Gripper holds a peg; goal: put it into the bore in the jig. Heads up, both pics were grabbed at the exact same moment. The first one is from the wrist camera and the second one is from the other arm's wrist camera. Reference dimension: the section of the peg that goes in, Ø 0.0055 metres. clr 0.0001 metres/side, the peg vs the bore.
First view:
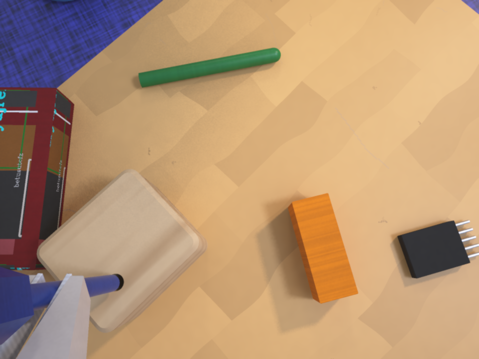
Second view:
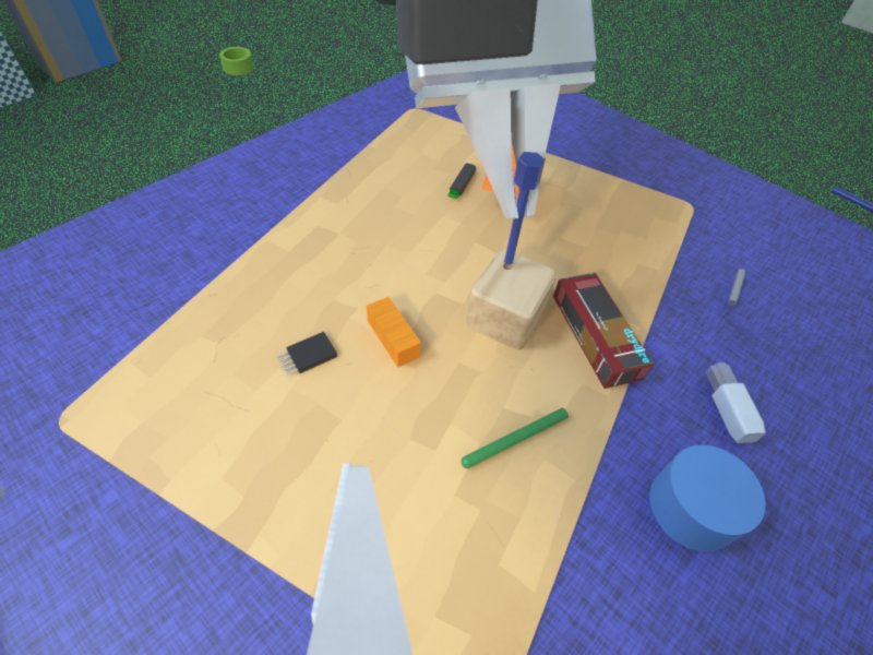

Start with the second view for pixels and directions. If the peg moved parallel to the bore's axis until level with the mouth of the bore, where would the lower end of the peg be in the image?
(507,266)

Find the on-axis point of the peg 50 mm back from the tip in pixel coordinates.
(523,195)

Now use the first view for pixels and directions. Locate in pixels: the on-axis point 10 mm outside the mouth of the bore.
(104,284)

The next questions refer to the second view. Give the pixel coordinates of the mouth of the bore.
(507,266)

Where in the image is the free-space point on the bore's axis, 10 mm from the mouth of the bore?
(510,254)

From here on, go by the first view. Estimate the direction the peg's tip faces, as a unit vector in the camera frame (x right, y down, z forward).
[-0.01, 0.21, 0.98]

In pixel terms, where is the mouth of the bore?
(115,282)

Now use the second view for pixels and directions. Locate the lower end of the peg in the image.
(508,261)

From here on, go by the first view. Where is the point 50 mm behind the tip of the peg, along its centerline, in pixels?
(24,298)

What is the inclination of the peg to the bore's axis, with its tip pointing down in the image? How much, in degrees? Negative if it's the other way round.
0

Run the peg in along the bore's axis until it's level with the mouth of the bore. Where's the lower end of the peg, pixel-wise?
(115,282)

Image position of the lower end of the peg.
(111,283)

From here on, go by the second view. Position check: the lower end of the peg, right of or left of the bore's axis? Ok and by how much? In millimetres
0.0 mm
